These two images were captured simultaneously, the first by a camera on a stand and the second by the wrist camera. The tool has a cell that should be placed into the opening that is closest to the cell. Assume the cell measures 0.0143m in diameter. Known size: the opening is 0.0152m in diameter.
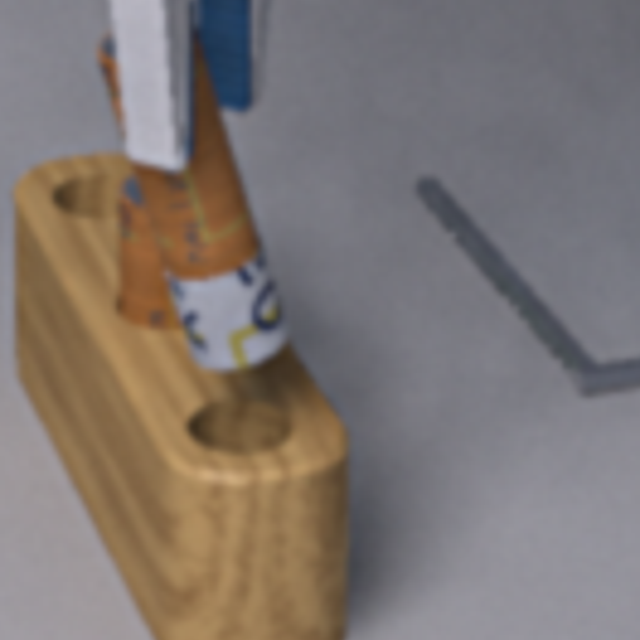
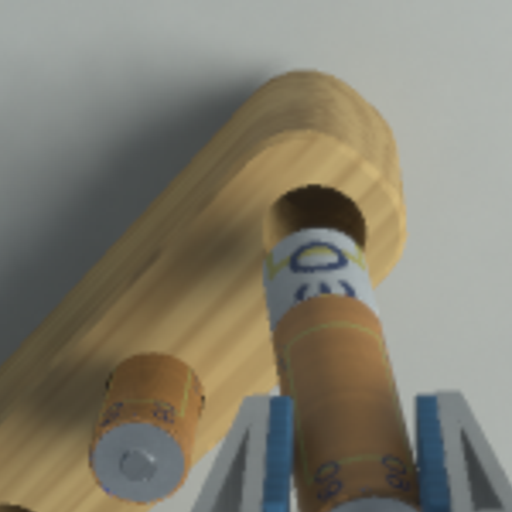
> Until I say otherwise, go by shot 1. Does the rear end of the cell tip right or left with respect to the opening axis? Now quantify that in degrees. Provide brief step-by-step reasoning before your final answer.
Leading end at (240, 344)
20 mm back along its center line: (202, 223)
If it were straight, that would be at (240, 219)
The difference has a component of 38.3 px left
At about 7.08 px/mm, that's 38.3 / 7.08 = 5.4 mm
Its rear end leans asin(5.4 / 20) = 16° that way, so its leading end points right
Answer: left, 16 degrees
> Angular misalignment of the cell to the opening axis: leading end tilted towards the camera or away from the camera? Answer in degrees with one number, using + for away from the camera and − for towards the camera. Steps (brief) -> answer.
If it were straight, the cell would be seen about 60° from end-on
It's seen about 61° from end-on
Its rear end leans 61 - 60 = 1° away from the camera, so its leading end points towards the camera
Answer: -1
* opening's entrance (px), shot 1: (239, 427)
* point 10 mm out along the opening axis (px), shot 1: (240, 366)
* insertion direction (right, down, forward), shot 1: [0.02, 0.95, 0.31]
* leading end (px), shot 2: (313, 269)
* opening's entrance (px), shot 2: (314, 234)
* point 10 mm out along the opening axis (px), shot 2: (313, 260)
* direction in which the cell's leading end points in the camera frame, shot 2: [-0.13, -0.61, 0.78]
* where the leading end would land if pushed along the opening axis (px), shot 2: (314, 234)
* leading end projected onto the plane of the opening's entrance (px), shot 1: (239, 427)
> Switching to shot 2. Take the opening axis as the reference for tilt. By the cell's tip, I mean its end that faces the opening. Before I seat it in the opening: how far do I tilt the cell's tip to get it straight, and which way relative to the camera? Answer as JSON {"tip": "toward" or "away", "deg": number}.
{"tip": "away", "deg": 14}
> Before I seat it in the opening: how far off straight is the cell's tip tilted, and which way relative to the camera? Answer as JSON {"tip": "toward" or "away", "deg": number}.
{"tip": "toward", "deg": 14}
